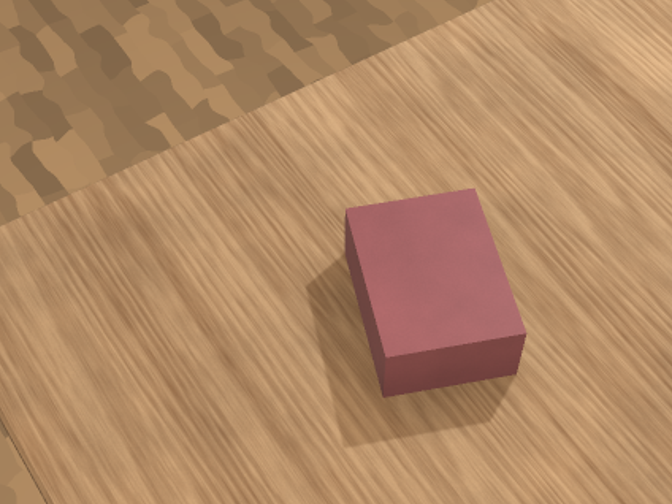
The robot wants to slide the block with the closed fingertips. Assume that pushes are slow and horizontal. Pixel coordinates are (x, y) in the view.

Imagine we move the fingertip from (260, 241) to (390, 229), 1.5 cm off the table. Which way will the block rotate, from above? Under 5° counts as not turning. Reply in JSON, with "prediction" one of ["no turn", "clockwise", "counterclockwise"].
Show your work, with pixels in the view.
In the view, it goes mostly right.
The center of mass is at (429, 290).
The push's line passes above the center of mass.
Pushing right, above the center of mass, turns it clockwise.
Answer: {"prediction": "clockwise"}
